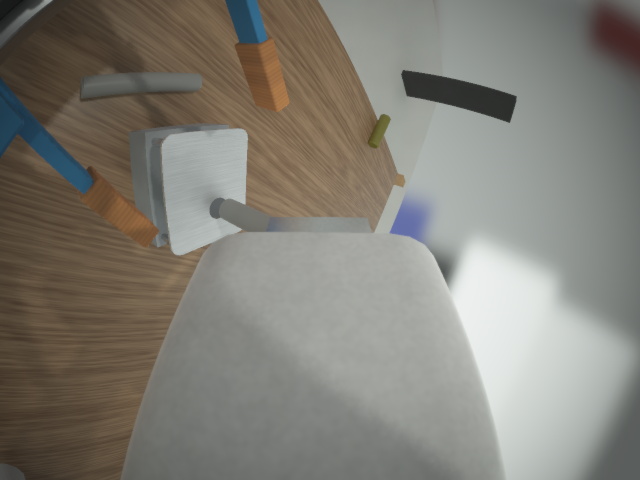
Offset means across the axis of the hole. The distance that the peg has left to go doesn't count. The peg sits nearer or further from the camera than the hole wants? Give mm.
Further, 2.0 mm.

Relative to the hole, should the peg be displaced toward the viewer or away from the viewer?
Toward the viewer

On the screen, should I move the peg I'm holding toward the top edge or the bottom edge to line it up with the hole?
bottom
